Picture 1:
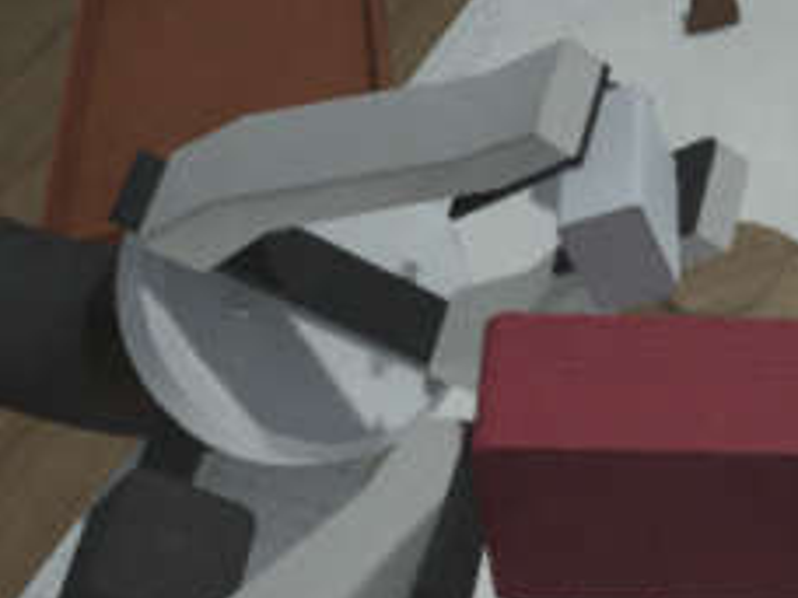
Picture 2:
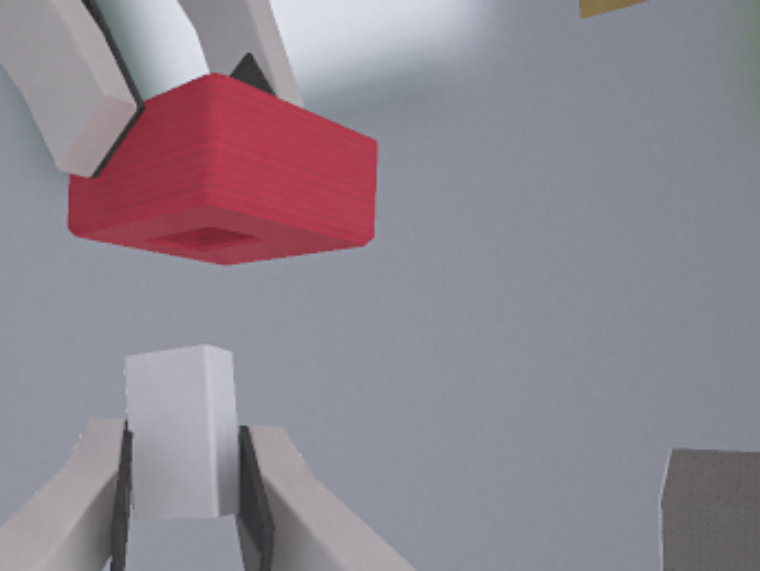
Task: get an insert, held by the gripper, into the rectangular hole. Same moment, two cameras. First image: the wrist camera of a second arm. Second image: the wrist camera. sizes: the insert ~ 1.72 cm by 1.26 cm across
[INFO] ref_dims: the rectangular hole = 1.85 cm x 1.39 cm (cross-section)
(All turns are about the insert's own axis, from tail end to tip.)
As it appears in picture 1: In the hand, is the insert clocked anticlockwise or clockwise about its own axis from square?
clockwise
